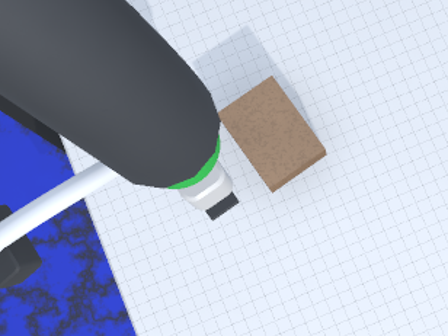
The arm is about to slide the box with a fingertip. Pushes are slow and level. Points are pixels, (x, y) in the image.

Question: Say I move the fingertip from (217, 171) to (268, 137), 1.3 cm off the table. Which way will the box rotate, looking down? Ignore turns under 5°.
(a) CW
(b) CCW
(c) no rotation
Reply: c
